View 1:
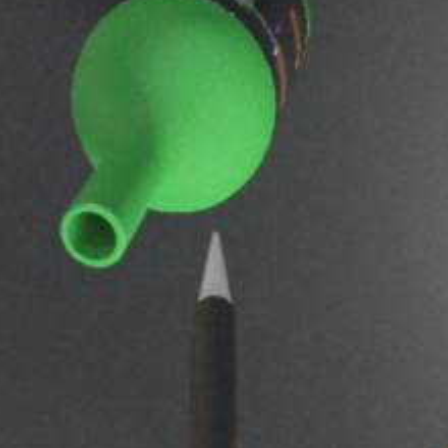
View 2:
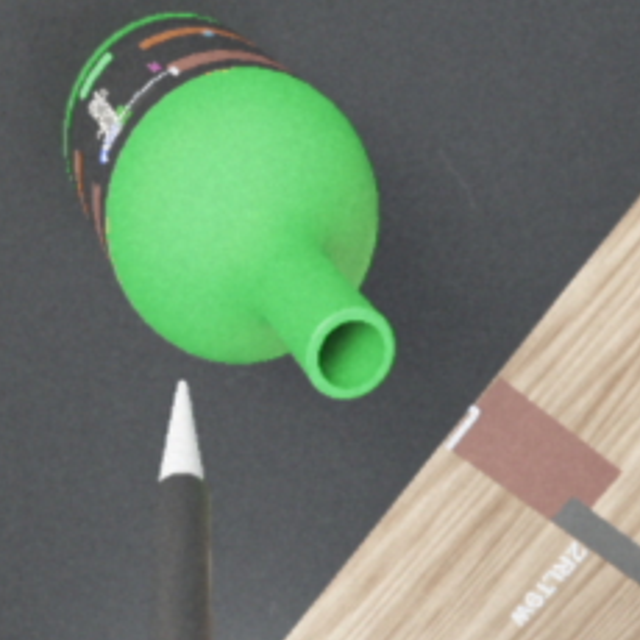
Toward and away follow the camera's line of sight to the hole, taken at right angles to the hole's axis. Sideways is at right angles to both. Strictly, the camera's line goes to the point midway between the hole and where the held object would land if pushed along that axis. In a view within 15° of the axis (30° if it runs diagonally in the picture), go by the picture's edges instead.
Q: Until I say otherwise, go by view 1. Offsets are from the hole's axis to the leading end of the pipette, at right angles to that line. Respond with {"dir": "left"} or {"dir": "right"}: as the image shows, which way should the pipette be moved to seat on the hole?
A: {"dir": "left"}
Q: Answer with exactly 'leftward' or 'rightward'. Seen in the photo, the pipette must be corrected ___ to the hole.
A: leftward
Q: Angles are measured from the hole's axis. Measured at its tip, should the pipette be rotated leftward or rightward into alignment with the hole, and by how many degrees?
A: Rightward, 8°
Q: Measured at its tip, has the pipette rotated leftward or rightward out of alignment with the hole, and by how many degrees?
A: Leftward, 8°
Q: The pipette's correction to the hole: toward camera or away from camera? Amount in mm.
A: Away from camera, 13.1 mm.
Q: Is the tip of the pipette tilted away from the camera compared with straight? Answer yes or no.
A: yes
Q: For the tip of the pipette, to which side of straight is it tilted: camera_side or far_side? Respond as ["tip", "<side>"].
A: ["tip", "far_side"]
